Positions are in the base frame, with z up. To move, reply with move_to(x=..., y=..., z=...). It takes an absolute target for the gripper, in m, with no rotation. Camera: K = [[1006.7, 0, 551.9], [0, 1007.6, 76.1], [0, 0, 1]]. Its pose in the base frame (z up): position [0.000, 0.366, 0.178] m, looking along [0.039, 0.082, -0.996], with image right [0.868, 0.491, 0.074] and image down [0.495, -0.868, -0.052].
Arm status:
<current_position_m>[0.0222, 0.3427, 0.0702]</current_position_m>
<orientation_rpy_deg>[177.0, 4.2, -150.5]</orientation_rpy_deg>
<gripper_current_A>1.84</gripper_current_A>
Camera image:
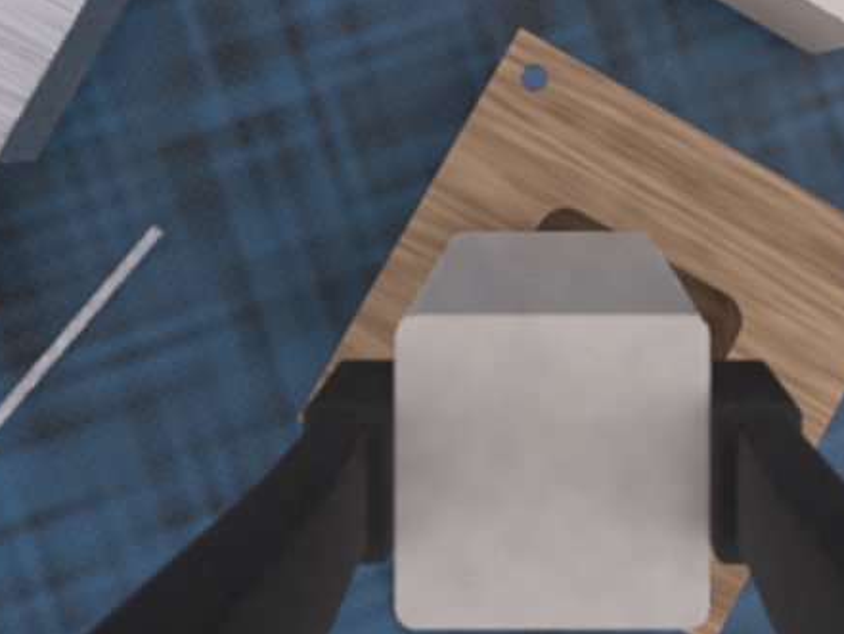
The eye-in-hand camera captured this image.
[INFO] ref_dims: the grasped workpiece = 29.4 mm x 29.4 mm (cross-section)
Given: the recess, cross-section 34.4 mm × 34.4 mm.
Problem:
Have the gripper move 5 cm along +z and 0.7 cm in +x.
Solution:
move_to(x=0.0292, y=0.3427, z=0.1202)
